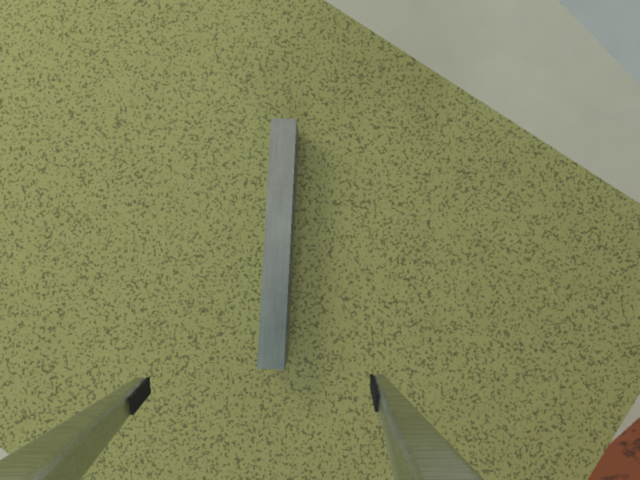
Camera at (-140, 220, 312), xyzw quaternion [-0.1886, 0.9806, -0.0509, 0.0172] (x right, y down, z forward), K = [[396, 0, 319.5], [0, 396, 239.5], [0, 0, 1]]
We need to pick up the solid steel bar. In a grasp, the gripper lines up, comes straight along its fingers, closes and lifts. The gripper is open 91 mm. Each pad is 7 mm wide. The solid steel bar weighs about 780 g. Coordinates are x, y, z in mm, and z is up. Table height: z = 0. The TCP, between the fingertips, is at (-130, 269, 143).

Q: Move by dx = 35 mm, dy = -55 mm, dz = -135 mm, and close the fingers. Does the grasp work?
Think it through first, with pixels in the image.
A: Open fingertips: (216, 254) and (333, 252)
Their height above the table: 8 mm
Way in: clear.
The fingers overlap it by 23 mm from their tips.
Width at the pads: 19 mm
Once gripped, the pads press on it head-on.
Weight: about 780 g
Center of mass: (279, 241)
The pads can hold that.
Answer: Yes
